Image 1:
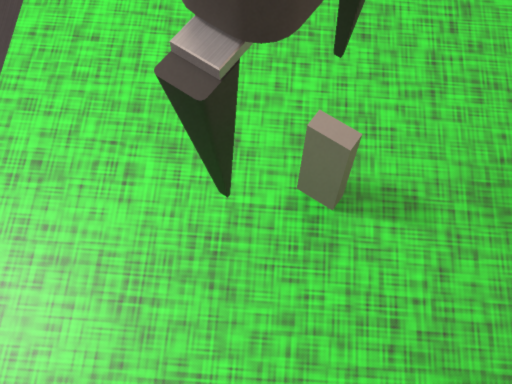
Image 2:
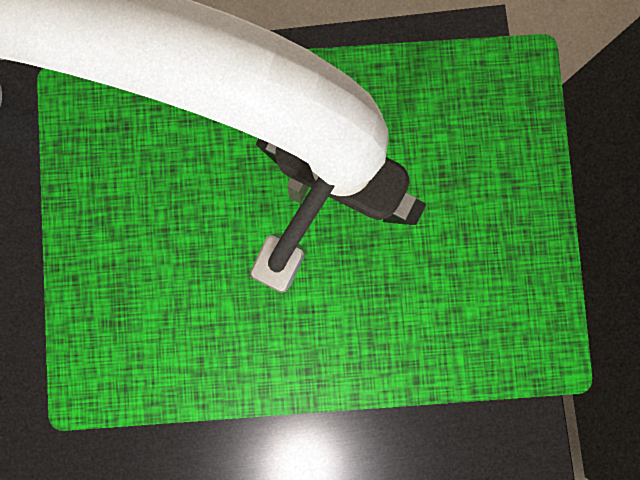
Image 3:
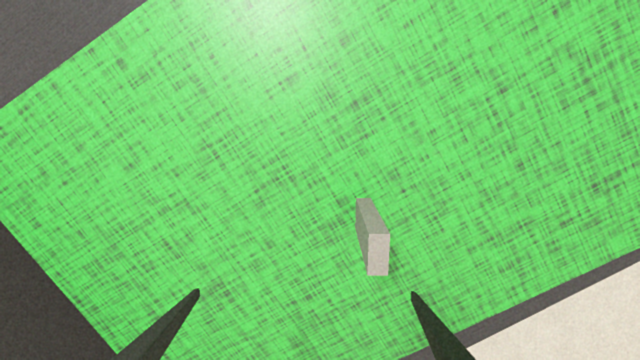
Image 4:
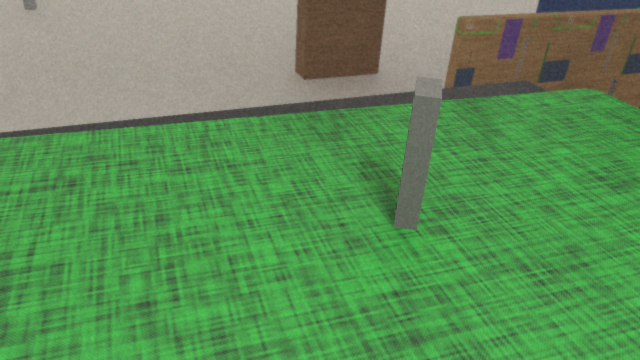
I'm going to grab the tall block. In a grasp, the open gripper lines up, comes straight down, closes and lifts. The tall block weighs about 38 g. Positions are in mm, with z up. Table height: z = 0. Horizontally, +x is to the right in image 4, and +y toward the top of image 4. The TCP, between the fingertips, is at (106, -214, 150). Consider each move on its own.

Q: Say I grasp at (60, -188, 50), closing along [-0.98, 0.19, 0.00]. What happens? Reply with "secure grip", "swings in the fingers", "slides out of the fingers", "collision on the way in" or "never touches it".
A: secure grip

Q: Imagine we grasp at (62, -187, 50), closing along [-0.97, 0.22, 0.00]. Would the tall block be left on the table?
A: No

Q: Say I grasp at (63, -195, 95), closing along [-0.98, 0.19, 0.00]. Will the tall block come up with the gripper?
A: No.
